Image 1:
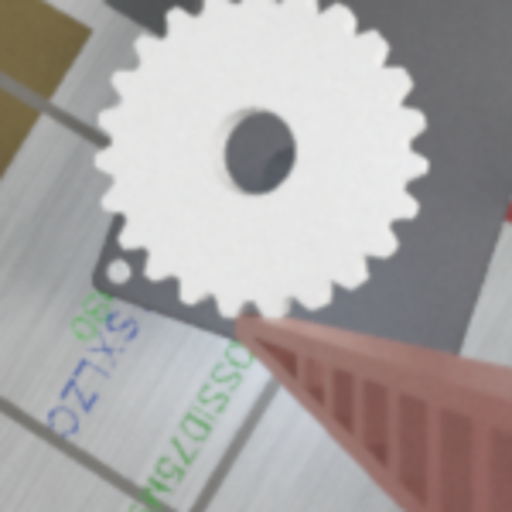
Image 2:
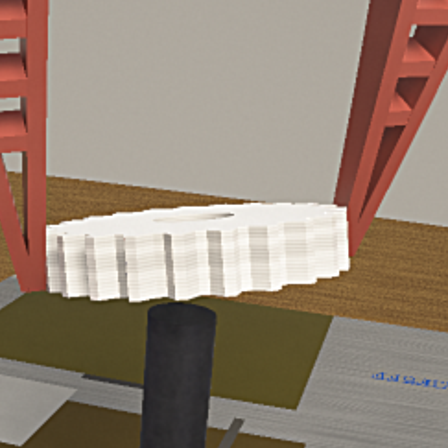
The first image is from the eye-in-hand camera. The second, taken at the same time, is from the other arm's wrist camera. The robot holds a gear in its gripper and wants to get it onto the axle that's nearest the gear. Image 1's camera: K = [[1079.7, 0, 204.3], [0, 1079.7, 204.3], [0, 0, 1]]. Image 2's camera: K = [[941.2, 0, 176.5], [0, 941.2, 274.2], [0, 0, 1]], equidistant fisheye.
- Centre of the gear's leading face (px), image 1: (265, 154)
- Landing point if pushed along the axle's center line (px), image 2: (194, 303)
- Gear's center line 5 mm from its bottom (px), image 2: (194, 243)
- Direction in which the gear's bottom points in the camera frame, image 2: [0.07, 0.99, 0.14]
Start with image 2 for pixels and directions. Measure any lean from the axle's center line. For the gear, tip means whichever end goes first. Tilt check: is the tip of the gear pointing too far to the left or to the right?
right
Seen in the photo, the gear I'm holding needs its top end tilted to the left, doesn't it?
No
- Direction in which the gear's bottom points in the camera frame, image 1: [0.26, 0.00, 0.97]
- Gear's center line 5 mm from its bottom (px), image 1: (258, 152)
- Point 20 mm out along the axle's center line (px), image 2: (191, 193)
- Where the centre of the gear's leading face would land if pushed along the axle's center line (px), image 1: (266, 159)
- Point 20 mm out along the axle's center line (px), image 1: (296, 163)
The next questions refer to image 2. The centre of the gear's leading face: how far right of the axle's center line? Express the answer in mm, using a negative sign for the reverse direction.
1.9
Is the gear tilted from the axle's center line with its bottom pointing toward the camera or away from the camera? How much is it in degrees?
Toward, 8 degrees
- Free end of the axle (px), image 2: (182, 313)
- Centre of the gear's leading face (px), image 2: (196, 272)
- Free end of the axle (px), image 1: (296, 180)
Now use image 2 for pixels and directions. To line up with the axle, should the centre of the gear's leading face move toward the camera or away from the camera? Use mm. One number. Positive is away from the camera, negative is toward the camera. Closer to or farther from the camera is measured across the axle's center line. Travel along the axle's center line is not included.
-5.9
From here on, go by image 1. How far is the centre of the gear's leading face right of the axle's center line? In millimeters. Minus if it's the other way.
-5.0
